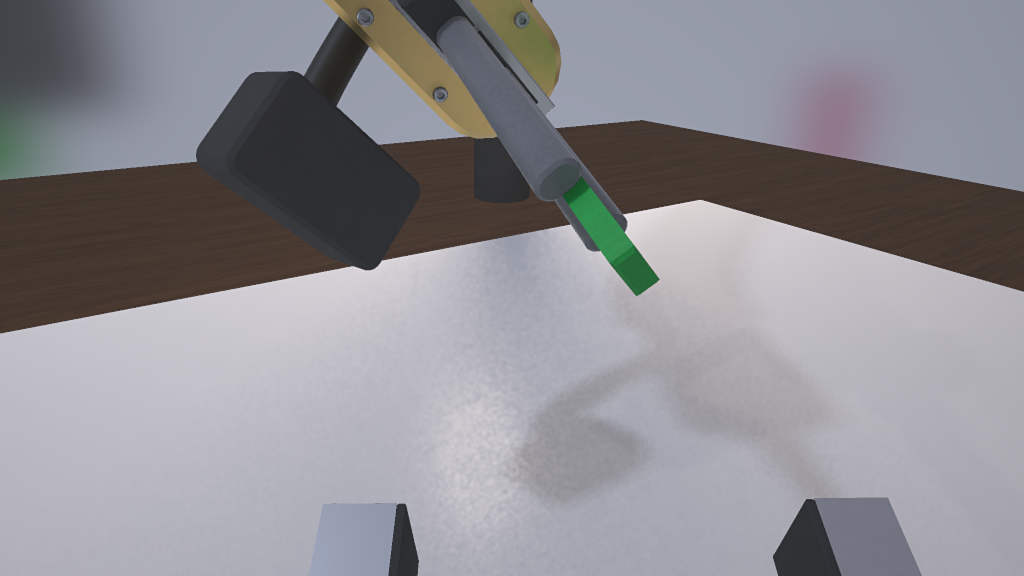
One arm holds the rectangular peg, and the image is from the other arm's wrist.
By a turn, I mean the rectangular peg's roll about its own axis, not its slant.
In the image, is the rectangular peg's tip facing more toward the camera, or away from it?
toward

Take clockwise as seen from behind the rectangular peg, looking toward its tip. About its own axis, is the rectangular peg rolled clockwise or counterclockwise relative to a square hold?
counterclockwise

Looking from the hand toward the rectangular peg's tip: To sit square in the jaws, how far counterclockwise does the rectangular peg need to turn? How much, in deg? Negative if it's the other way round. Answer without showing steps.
-3
